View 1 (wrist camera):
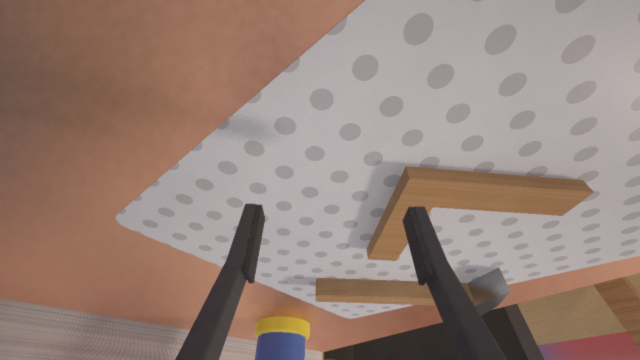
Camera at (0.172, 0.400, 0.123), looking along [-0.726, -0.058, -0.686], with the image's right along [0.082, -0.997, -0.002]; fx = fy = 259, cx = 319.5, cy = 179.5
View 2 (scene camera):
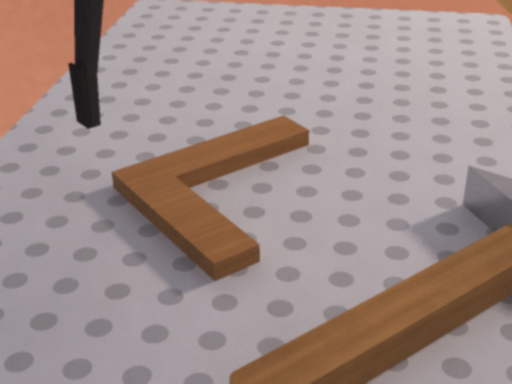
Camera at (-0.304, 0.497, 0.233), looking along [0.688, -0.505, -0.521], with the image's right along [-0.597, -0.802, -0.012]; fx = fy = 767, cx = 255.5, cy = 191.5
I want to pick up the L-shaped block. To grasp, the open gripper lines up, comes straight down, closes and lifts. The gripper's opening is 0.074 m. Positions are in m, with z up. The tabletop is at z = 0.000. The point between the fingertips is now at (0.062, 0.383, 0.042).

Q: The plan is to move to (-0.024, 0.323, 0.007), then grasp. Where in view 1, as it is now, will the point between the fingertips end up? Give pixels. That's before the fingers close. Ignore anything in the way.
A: (389, 240)

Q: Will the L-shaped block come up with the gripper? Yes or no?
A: Yes
